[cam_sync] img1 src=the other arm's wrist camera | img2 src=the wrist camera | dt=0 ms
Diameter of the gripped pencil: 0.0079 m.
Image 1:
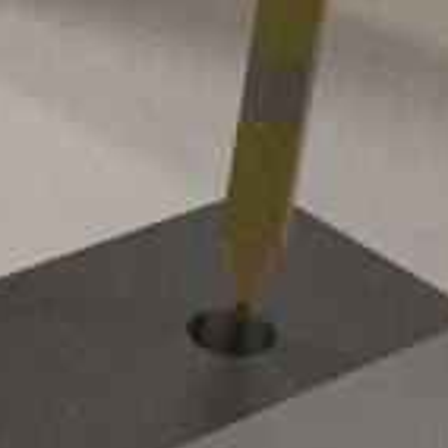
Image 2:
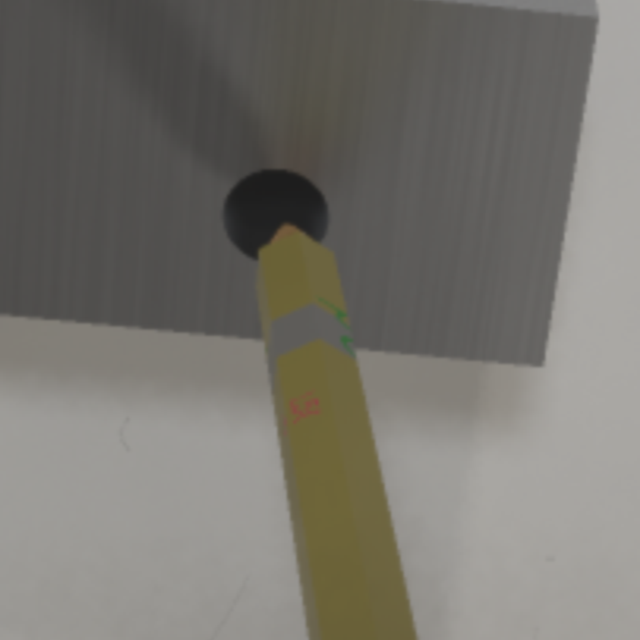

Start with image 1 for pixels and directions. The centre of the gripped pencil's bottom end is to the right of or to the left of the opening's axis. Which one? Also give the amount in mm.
0.8 mm right
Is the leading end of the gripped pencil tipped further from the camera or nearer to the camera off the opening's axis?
nearer
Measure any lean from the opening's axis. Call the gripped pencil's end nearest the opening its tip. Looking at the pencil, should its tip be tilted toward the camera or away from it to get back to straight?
away
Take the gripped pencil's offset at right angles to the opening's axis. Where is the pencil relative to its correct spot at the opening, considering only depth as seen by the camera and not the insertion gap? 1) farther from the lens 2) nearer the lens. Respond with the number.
1
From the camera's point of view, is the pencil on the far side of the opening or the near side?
The far side
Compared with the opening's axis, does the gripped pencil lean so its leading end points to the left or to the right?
left
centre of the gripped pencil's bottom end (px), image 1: (240, 316)
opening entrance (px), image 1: (231, 332)
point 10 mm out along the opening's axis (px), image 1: (241, 256)
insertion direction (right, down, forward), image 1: [-0.11, 0.84, 0.53]
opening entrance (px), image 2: (275, 216)
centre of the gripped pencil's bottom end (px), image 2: (286, 226)
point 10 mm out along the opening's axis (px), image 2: (271, 264)
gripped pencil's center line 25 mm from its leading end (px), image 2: (308, 344)
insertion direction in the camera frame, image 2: [-0.01, -0.47, 0.88]
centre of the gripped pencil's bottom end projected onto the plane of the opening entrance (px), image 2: (287, 218)
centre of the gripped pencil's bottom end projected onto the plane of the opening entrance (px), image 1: (239, 329)
